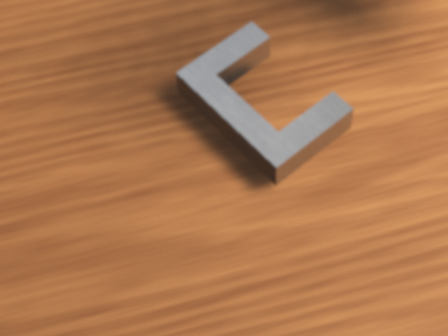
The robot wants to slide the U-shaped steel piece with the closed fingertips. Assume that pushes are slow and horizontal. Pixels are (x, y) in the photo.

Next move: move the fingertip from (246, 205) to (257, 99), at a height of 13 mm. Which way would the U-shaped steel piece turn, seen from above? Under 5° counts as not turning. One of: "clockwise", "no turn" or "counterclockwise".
counterclockwise
